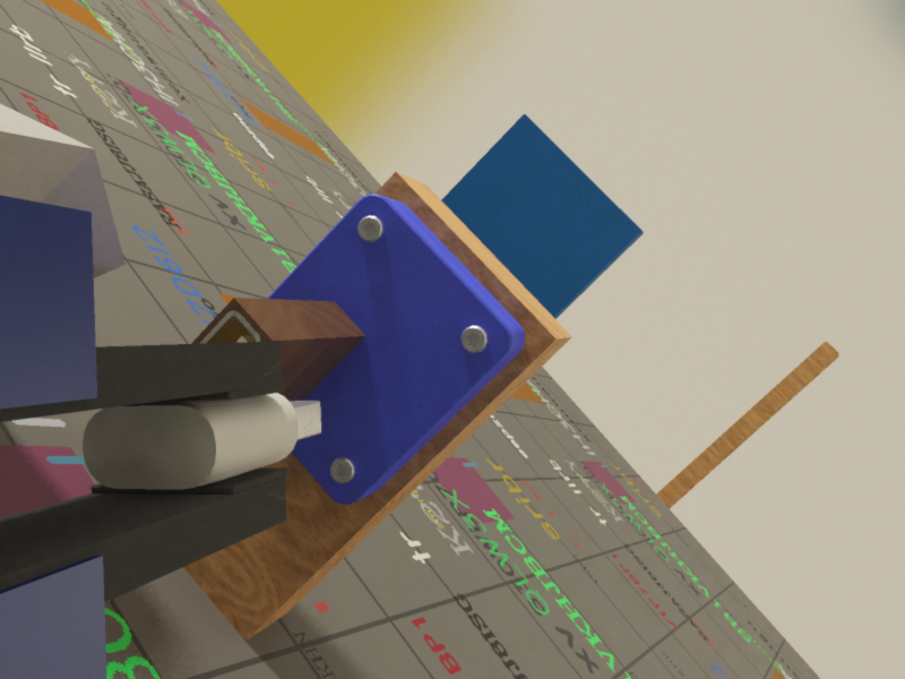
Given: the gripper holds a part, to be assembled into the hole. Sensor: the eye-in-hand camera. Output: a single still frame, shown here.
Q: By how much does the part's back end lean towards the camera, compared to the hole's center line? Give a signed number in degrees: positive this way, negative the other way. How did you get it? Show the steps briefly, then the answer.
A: Tip at (280, 417)
30 mm back along its center line: (163, 444)
If it were straight, that would be at (163, 444)
The difference has a component of 0.0 px closer to the camera
At about 8.28 px/mm, that's 0.0 / 8.28 = 0.0 mm
Its back end leans asin(0.0 / 30) = 0° that way
Answer: 0
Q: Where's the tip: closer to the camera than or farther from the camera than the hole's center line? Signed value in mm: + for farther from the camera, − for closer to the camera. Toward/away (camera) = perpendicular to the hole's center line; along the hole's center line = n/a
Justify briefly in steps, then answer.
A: Tip at (280, 417), hole at (216, 358)
Gap along the axis ≈ 3.0 mm
Pushed straight in, it lands at (289, 415)
Its miss has a component of 64.3 px closer to the camera
Scale that way ≈ 6.52 px/mm
Offset = 64.3 / 6.52 = 9.9 mm
Answer: -9.9
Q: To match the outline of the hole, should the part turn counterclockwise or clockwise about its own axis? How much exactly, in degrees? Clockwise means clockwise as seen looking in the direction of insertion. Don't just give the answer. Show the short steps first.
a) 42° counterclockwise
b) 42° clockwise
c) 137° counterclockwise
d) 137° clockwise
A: Across its tip, its midline runs from (279, 401) to (280, 434)
Matched to the hole, that would run from (269, 405) to (291, 429)
So it's rolled about 42° clockwise
Answer: a
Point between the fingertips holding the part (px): (221, 430)
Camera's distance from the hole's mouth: 14.8 cm
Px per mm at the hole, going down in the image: 7.1
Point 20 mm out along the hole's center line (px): (137, 364)
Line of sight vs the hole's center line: 28°
